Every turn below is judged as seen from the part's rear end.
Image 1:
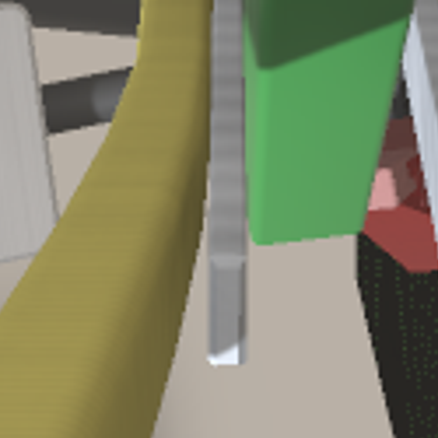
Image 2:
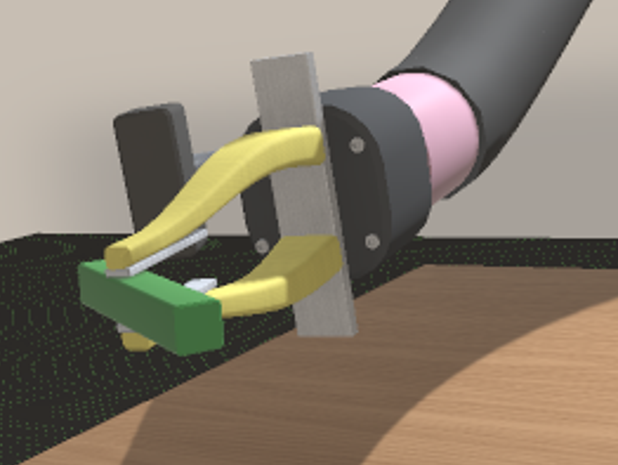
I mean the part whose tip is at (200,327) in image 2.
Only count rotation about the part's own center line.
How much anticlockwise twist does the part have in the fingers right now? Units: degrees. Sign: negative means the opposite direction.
7
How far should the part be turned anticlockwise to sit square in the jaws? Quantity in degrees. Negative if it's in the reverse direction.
-7
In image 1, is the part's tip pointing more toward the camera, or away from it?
away
